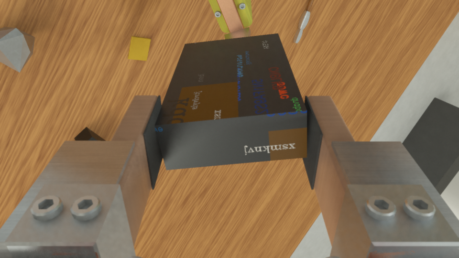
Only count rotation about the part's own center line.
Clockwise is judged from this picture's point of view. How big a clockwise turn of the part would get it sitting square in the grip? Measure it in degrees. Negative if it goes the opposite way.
7
